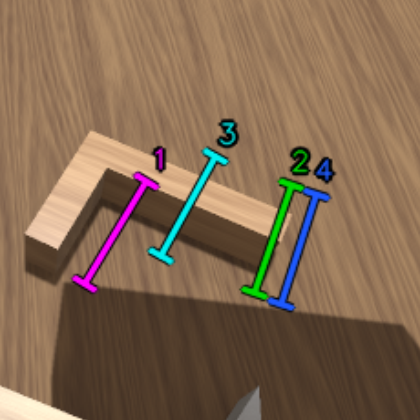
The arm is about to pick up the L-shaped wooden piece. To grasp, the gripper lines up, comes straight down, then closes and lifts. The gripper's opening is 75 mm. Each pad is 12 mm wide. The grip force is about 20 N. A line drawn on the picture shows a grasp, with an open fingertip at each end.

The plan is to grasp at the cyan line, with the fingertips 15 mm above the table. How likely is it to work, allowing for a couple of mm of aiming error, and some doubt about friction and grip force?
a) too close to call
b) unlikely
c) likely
c
